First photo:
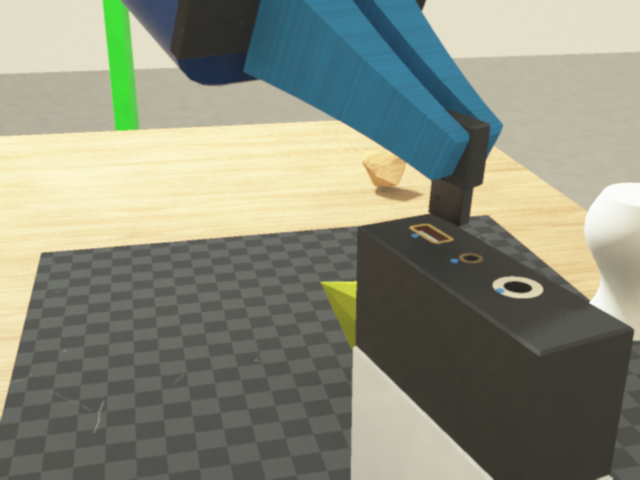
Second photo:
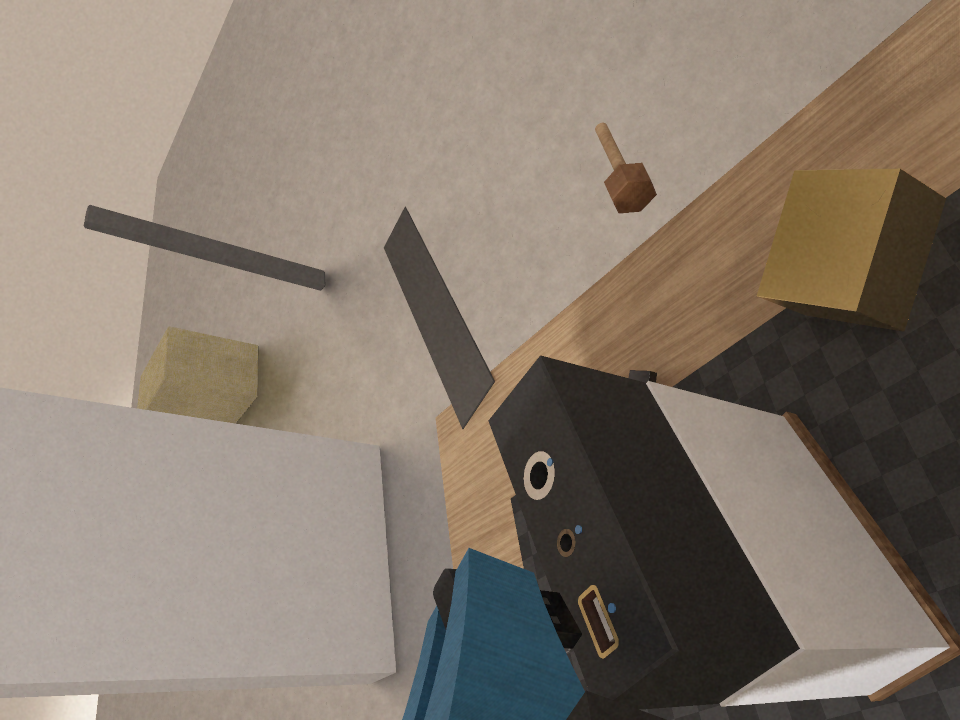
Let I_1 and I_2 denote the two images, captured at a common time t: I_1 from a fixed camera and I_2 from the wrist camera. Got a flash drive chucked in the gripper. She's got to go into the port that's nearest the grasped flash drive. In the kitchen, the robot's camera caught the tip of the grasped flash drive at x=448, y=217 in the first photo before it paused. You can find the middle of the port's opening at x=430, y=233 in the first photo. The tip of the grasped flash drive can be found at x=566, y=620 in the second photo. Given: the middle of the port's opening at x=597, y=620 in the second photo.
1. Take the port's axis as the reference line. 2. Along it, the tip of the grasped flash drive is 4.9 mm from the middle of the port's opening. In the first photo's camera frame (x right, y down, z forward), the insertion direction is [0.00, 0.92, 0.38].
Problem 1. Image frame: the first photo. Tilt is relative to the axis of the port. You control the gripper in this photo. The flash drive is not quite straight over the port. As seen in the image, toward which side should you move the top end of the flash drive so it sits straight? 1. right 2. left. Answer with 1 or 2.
2

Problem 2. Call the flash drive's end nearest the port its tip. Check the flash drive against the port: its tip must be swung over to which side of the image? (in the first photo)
Right

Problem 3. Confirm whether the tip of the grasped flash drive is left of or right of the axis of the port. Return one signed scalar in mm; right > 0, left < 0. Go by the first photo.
4.6

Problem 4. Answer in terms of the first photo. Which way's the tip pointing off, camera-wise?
Away from the camera.

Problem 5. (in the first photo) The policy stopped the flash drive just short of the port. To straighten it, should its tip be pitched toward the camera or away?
Its tip should be pitched toward the camera.

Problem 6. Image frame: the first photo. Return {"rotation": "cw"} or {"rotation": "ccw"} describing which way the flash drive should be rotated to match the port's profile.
{"rotation": "cw"}

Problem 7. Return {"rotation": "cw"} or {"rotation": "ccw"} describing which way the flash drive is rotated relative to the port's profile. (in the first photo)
{"rotation": "ccw"}
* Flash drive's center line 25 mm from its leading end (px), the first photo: x=458, y=133
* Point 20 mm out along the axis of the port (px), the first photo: x=434, y=166
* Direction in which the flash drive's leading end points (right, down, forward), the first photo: [-0.04, 0.90, 0.44]
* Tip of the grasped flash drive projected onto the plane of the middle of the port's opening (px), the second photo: x=583, y=620
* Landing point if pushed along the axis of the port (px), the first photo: x=447, y=233
